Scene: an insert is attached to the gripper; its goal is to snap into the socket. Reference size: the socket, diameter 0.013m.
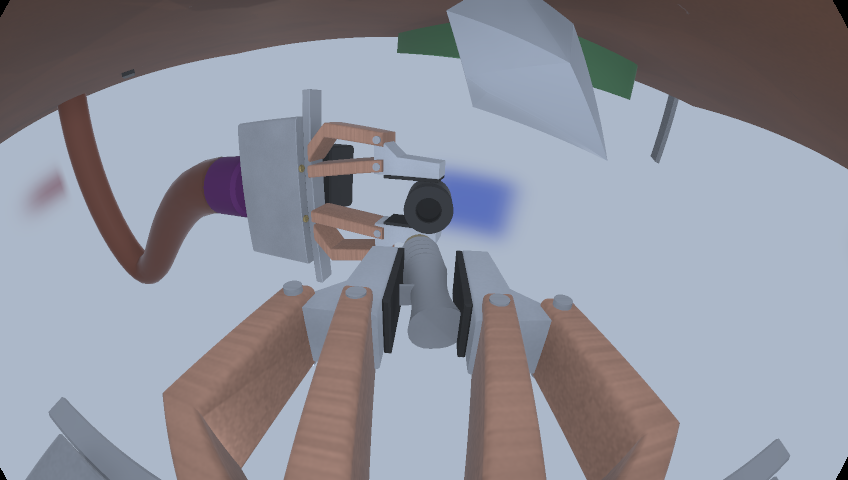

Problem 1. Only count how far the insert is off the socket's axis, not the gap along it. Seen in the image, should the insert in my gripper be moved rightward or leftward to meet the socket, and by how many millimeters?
Rightward, 2.6 mm

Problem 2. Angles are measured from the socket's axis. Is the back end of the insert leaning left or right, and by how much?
Right, 8.8°

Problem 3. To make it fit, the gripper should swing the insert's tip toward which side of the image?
Right

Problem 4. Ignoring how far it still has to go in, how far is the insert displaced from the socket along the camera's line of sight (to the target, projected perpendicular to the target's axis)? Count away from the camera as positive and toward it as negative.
+2.2 mm
